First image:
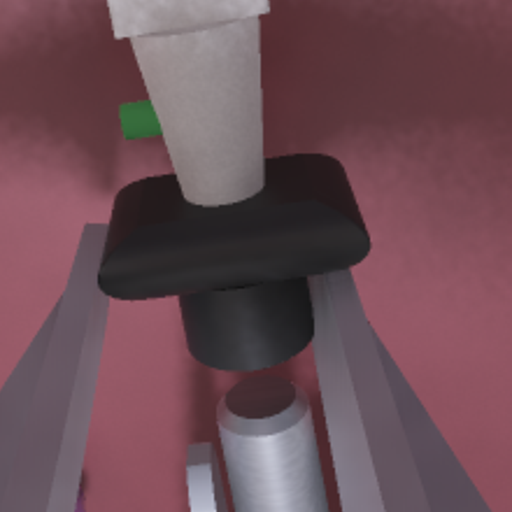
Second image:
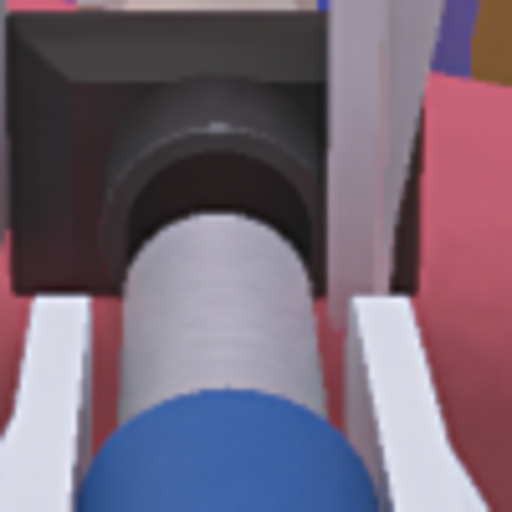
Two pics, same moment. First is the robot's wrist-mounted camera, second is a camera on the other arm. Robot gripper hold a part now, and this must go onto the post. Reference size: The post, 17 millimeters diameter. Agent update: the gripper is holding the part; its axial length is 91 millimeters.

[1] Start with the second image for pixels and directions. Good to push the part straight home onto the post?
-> Yes. It's lined up and straight, so slide it straight on.
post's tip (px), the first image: [260, 396]
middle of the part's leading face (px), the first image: [251, 334]
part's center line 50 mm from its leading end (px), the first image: [201, 67]
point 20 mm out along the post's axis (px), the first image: [241, 294]
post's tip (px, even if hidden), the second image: [216, 292]
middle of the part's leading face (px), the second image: [218, 239]
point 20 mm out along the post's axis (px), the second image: [213, 204]
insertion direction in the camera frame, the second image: [0.00, 0.22, -0.98]
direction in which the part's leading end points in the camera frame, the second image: [0.00, 0.22, -0.97]
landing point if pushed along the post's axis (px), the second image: [221, 294]
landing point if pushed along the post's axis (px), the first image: [262, 395]
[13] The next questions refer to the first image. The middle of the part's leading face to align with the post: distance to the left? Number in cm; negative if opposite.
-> 0.0
